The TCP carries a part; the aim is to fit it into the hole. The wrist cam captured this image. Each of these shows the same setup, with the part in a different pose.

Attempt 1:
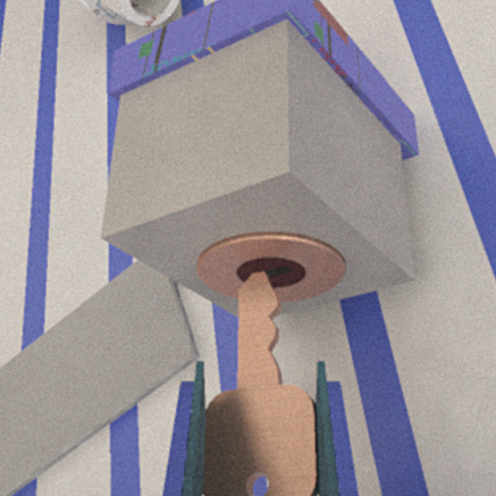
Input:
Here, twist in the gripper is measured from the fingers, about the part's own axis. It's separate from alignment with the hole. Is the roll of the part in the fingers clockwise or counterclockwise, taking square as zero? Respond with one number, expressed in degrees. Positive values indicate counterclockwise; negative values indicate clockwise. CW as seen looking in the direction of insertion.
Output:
19.4

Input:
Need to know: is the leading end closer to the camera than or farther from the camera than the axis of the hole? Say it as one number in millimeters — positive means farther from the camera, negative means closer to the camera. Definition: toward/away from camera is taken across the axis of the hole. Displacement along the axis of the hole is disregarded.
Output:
-3.7

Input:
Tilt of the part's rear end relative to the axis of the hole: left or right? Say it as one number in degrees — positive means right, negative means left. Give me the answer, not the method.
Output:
0.6

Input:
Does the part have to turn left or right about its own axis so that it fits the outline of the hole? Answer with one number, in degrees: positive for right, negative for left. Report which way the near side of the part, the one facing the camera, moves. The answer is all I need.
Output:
-14.5

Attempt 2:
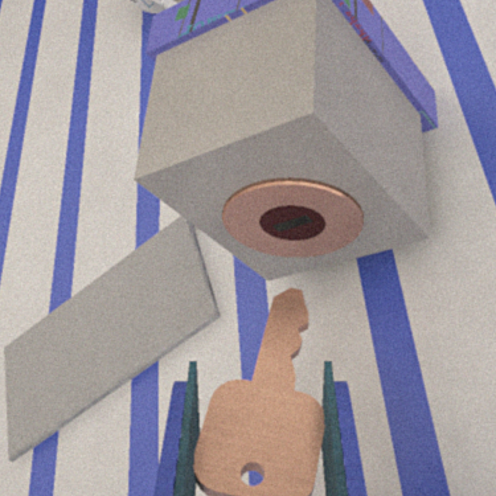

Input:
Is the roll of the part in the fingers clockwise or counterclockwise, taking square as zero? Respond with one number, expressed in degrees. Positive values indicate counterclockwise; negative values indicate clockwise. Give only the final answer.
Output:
-1.3

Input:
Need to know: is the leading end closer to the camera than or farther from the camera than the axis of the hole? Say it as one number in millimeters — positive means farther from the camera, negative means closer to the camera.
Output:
1.2

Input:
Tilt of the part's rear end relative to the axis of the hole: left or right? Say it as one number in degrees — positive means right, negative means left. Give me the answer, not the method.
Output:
-9.2

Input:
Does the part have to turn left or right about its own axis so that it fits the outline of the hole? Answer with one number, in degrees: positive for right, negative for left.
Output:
-34.1

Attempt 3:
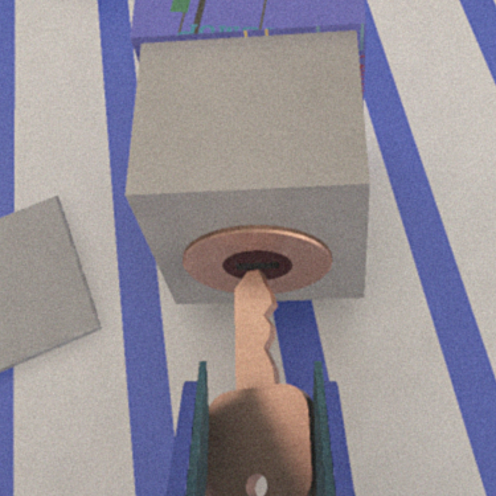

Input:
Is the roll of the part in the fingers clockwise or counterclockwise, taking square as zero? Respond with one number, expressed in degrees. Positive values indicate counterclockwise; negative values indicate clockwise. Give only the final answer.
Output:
27.5

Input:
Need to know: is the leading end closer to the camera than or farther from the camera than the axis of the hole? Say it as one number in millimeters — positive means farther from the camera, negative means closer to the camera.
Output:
-3.4

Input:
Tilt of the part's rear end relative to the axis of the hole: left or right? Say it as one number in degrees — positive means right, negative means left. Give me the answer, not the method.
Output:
1.6

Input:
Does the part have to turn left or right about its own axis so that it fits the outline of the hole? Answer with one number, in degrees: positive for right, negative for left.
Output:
22.4

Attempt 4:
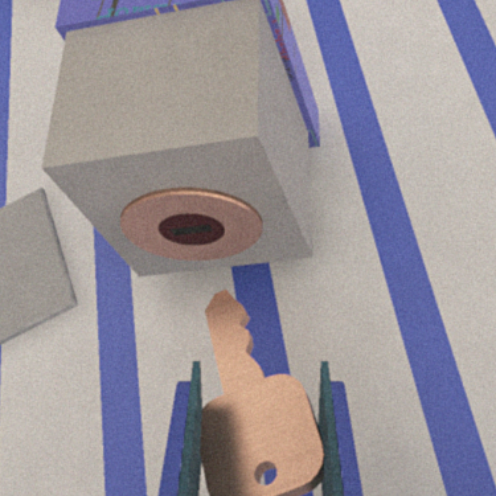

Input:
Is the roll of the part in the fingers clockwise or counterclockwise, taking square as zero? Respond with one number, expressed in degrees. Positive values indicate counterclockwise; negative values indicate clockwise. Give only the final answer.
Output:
17.9

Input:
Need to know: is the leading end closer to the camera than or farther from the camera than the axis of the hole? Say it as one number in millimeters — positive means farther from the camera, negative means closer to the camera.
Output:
0.4

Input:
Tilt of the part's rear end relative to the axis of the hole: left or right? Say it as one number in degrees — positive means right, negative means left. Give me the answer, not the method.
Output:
12.6

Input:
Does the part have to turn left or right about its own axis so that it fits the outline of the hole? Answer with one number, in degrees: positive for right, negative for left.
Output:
1.8

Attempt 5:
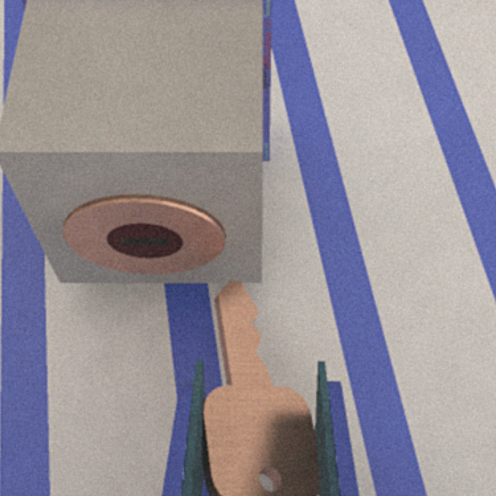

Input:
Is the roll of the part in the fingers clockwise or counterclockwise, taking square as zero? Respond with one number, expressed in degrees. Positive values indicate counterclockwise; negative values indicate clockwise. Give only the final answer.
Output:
-22.4

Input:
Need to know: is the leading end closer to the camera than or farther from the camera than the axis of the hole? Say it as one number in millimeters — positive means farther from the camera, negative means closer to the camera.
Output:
12.4

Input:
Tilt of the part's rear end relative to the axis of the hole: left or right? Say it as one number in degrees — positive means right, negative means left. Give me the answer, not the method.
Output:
9.0

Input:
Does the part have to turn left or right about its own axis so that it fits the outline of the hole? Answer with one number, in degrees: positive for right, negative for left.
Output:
-22.9

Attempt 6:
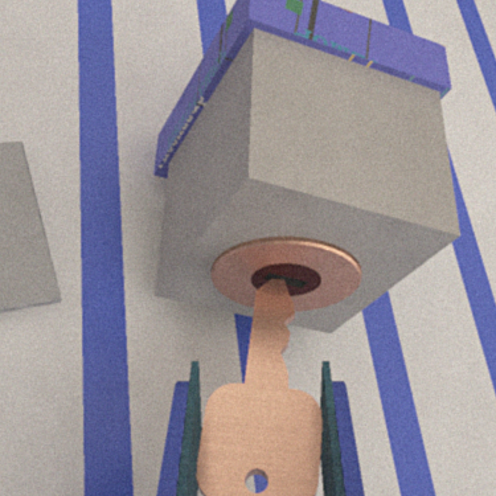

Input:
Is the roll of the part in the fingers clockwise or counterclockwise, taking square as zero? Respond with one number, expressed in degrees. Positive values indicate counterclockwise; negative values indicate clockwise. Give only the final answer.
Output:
-0.2

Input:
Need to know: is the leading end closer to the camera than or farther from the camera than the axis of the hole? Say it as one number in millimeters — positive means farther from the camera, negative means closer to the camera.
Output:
0.3

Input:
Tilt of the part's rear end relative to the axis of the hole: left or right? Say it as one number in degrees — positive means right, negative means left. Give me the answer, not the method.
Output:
-4.8

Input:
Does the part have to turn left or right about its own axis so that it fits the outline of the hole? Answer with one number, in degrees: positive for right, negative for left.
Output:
24.5

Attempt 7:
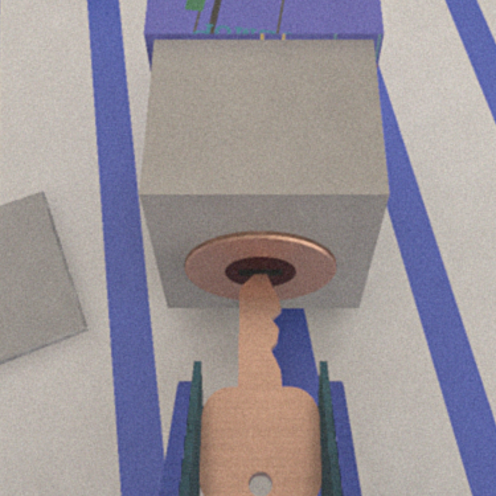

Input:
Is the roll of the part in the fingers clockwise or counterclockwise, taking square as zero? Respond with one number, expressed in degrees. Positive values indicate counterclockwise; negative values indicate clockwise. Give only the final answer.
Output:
0.0

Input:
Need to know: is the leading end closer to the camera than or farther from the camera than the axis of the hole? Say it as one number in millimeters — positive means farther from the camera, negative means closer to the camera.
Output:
0.0

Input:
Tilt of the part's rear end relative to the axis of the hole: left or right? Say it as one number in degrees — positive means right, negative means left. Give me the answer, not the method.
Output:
0.0

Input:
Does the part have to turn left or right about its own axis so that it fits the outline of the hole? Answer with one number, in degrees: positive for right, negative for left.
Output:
0.0

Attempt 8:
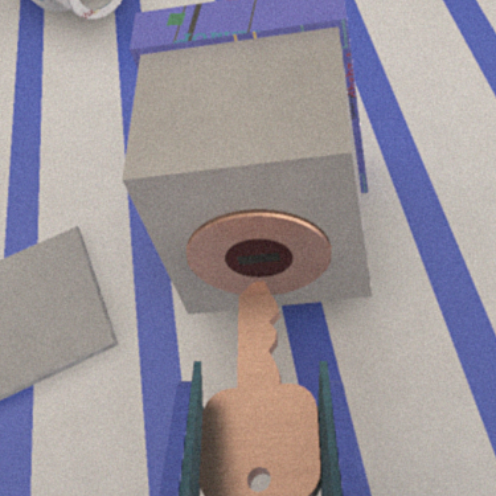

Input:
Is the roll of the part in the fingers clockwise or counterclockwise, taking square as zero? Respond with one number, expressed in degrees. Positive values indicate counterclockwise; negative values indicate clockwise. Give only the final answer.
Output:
10.3

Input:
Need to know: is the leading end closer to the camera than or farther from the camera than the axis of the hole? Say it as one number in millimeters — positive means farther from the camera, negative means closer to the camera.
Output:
-0.1

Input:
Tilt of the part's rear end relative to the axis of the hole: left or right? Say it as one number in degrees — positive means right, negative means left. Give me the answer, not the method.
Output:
0.2

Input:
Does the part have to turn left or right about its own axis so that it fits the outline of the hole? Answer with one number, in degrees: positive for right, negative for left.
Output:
0.0
